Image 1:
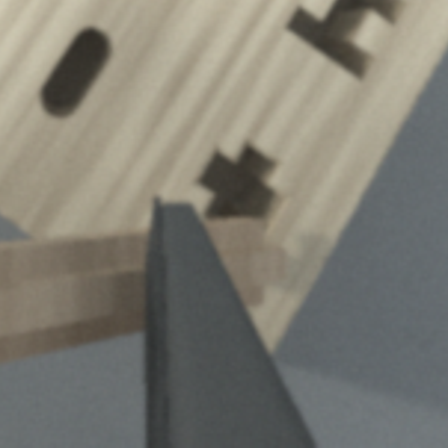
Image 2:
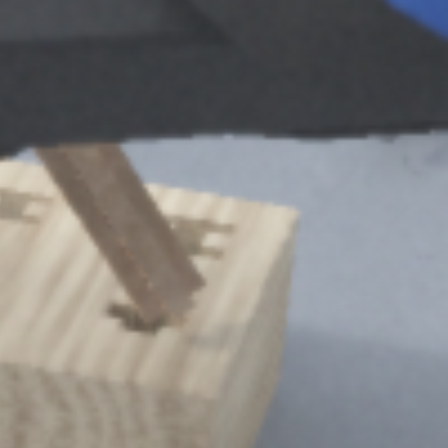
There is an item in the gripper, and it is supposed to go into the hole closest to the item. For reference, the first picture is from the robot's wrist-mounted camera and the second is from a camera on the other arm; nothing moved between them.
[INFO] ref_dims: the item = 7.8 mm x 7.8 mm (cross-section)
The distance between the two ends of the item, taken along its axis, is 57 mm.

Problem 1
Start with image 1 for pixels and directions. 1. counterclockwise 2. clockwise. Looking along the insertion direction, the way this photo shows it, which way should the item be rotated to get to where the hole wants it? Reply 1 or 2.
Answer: 2
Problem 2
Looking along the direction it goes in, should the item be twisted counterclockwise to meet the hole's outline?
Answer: No.
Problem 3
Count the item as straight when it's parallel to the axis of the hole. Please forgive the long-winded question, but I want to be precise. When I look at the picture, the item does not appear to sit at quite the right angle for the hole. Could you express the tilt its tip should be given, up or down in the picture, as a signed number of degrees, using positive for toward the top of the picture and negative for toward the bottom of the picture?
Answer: +4°
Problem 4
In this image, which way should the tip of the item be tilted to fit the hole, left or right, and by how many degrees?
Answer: Left, 33 degrees
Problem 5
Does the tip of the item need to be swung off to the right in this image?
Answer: No.
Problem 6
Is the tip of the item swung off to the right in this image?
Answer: Yes.
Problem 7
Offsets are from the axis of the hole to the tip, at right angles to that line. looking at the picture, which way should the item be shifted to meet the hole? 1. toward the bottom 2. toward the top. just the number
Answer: 2
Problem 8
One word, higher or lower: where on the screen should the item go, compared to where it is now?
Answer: higher
